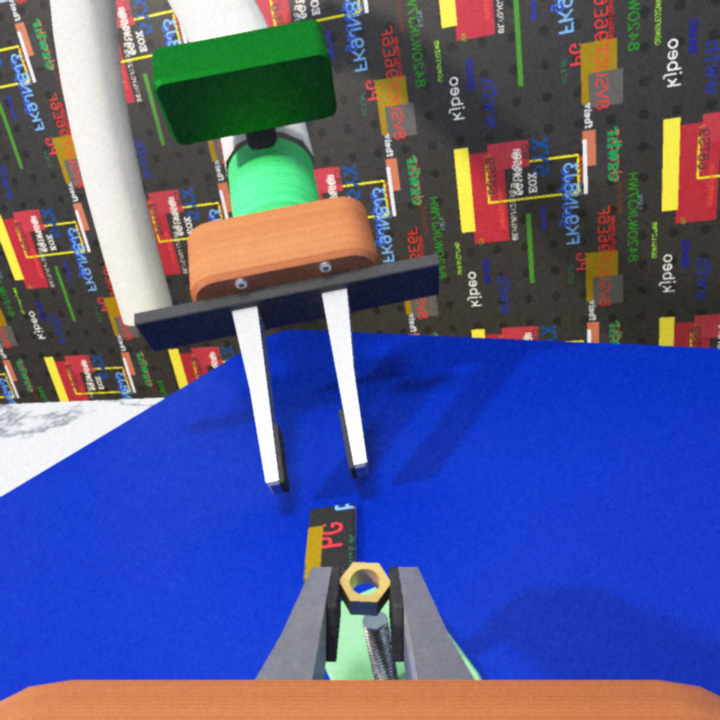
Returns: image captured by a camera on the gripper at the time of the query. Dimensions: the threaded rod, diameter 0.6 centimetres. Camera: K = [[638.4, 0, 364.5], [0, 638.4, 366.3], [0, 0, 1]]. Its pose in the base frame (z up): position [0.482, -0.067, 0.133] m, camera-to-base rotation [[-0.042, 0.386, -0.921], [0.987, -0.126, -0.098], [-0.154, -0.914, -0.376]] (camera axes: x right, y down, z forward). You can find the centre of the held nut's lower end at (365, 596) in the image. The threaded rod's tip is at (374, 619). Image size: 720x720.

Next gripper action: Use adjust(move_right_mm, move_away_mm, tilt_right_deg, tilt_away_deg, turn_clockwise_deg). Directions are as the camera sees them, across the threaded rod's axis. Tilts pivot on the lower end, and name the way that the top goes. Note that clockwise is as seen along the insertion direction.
adjust(1.1, 4.2, -7, 14, 0)

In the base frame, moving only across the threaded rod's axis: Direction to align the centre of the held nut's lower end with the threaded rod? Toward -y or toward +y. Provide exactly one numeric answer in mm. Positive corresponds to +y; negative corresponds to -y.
+0.4

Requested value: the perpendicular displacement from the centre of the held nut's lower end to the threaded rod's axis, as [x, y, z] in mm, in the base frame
[-4.3, 0.4, 0.0]

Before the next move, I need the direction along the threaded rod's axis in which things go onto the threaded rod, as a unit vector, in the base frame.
[0.00, 0.00, -1.00]

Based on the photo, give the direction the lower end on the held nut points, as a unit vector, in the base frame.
[-0.21, -0.16, -0.96]

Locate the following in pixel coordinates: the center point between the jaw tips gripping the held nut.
(364, 590)

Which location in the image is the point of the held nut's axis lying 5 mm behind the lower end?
(365, 581)

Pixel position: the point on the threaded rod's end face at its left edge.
(362, 622)

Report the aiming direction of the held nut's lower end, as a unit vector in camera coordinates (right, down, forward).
[0.00, 0.82, 0.57]

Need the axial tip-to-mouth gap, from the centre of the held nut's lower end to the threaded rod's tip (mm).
10.8 mm

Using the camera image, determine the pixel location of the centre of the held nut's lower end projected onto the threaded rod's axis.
(367, 582)

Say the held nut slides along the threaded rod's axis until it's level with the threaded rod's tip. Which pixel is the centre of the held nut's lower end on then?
(372, 634)
